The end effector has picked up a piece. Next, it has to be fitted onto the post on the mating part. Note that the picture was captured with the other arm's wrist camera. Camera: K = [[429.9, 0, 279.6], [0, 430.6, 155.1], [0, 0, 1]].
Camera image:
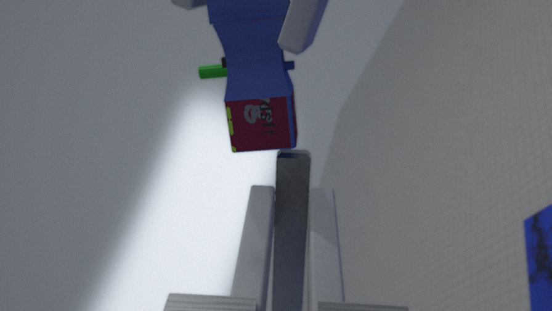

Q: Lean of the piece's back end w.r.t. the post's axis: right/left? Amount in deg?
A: left, 8°

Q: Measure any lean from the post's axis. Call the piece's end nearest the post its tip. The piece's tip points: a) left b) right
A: b

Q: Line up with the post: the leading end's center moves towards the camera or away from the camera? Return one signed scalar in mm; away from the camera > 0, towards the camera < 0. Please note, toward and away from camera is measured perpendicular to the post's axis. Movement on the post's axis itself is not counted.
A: -1.1

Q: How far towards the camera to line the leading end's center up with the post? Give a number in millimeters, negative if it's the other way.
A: 1.1

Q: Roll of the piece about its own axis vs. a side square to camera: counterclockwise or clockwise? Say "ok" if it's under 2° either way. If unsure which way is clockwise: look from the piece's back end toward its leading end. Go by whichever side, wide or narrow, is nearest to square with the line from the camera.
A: clockwise

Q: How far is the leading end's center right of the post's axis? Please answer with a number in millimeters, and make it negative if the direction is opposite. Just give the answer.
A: -7.8

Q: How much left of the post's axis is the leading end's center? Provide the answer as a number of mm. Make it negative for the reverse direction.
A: 7.8

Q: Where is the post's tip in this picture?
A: (293, 151)

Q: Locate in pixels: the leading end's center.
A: (266, 143)

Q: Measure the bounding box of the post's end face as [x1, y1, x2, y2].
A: [280, 148, 306, 153]

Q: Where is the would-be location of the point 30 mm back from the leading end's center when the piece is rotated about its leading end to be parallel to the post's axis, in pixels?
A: (268, 30)

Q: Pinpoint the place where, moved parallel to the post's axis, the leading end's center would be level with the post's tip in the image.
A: (265, 148)
